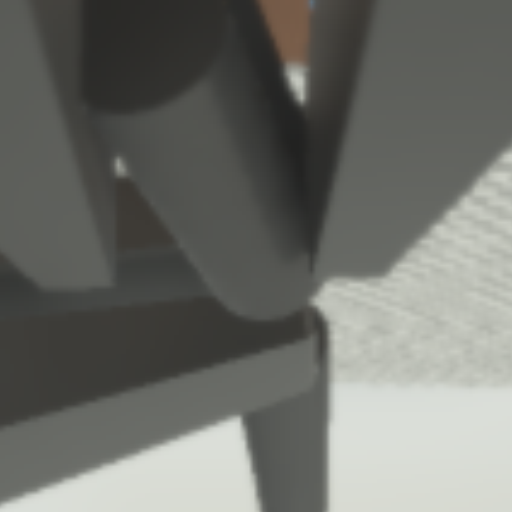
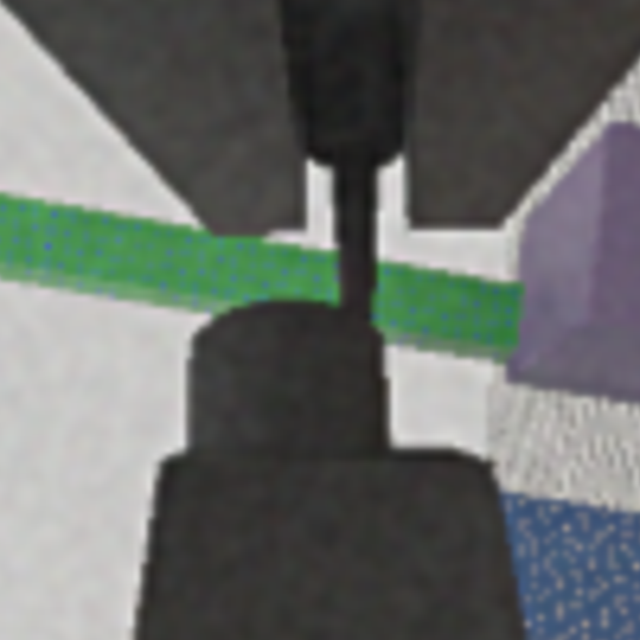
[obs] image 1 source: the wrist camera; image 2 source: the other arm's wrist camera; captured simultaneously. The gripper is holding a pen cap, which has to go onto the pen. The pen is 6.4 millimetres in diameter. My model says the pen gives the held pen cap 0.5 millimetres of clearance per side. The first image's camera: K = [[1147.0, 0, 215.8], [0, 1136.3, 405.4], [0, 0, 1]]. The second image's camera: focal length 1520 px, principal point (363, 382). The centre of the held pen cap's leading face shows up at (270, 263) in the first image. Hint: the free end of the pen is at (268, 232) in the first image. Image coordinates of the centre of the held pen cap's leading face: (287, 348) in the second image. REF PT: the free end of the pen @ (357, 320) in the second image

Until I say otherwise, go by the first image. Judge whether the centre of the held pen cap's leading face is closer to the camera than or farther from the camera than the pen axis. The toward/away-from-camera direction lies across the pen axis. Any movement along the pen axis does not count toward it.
Closer
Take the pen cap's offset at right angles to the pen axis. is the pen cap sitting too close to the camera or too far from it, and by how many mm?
too close to the camera, 4 mm
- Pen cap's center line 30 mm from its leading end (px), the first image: (159, 69)
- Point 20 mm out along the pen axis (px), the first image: (256, 108)
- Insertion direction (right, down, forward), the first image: [0.09, 0.32, 0.95]
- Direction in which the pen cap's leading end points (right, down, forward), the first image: [0.28, 0.30, 0.91]
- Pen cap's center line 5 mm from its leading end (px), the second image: (289, 428)
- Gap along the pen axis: 2 mm
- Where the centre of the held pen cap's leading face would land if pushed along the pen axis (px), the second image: (287, 319)
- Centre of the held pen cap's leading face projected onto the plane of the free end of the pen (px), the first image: (271, 271)
